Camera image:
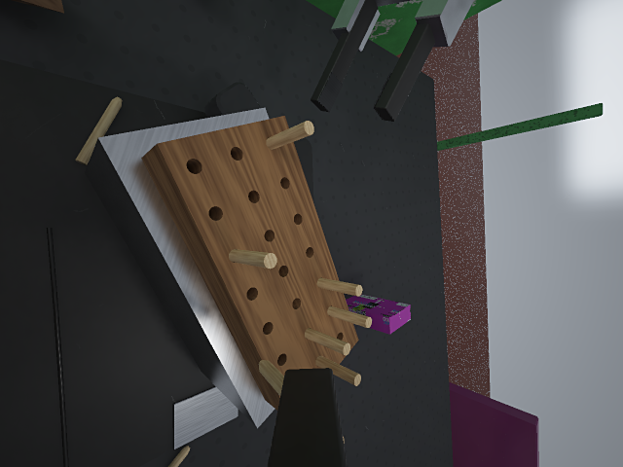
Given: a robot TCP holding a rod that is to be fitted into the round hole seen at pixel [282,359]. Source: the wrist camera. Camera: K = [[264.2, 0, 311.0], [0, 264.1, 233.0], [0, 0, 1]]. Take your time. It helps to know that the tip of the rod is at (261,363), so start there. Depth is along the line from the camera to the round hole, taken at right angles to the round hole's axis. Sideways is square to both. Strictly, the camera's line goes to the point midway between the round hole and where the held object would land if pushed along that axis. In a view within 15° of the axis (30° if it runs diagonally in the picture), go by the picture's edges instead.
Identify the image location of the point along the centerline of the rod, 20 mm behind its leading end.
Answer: (278,381)

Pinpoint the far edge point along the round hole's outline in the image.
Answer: (285,361)

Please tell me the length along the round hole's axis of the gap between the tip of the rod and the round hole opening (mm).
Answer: 10.7 mm

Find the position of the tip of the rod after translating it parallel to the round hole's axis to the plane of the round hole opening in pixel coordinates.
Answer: (252,357)

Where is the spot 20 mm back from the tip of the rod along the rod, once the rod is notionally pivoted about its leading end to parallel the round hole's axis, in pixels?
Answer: (282,377)

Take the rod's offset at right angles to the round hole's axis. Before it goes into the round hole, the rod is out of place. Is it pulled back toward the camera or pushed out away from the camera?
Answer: Pulled back

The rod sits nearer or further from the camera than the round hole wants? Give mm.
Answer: Nearer, 23.4 mm.
